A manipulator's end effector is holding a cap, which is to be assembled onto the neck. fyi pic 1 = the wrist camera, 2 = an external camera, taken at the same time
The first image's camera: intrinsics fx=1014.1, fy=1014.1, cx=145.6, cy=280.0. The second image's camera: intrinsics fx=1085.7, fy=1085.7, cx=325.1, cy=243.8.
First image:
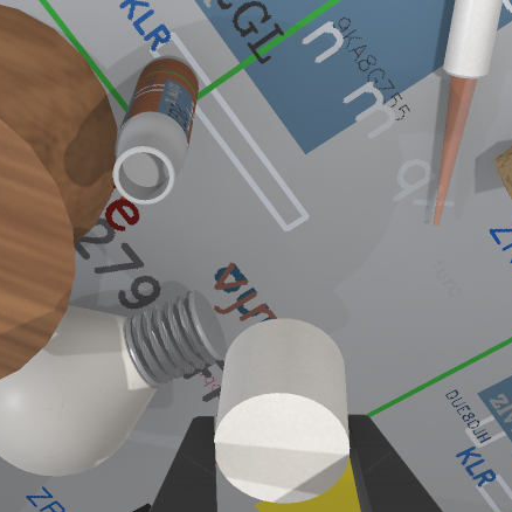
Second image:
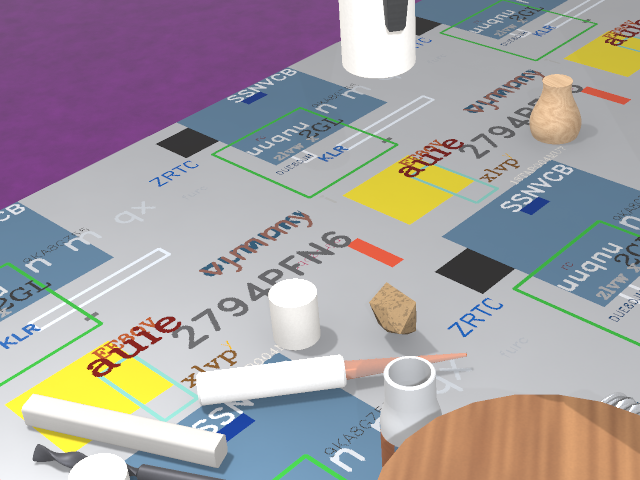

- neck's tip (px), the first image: (143, 176)
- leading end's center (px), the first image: (284, 369)
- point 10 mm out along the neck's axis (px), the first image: (139, 191)
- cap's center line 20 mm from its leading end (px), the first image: (281, 436)
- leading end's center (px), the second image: (378, 61)
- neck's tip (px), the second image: (409, 372)
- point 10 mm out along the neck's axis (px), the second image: (408, 346)
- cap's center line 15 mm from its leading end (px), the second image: (377, 12)
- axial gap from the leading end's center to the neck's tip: 87.9 mm
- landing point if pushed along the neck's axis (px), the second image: (389, 306)
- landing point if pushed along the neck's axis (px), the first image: (276, 184)
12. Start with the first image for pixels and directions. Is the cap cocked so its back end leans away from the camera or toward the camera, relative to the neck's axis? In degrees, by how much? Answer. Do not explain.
0 degrees
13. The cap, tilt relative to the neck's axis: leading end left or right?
right
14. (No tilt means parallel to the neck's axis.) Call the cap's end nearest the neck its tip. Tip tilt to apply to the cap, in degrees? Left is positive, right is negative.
+2°
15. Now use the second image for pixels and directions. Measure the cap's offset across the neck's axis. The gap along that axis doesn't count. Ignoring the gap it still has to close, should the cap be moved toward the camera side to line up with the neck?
Yes
